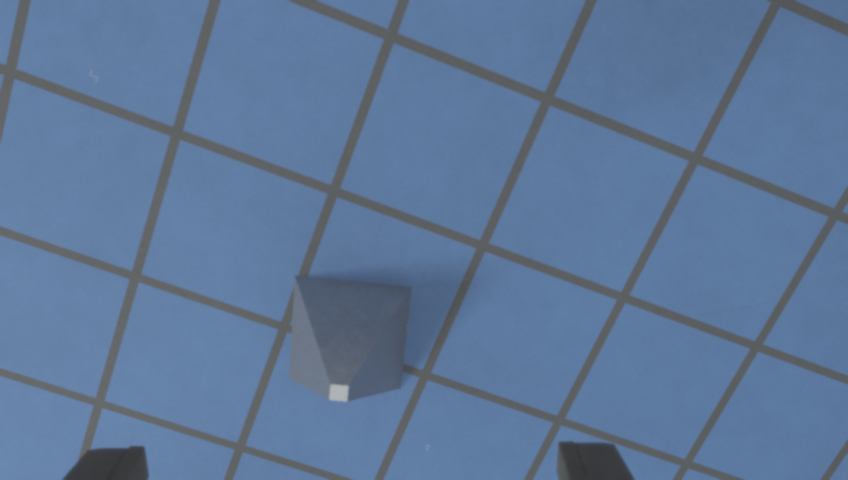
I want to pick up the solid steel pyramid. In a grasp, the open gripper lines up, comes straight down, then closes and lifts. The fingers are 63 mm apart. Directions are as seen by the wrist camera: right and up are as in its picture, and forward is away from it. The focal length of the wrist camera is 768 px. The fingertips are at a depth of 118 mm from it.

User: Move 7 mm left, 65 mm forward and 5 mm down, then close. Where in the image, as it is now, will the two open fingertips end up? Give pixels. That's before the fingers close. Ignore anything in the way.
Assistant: (215, 404) and (479, 401)

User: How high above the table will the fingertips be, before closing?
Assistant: 18 mm

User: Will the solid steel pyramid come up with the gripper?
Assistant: No.

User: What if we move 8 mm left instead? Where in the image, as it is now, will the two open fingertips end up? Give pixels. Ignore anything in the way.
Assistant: (97, 460) and (506, 455)

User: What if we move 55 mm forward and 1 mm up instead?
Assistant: (236, 384) and (514, 381)

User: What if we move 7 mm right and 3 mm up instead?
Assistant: (192, 443) and (601, 438)
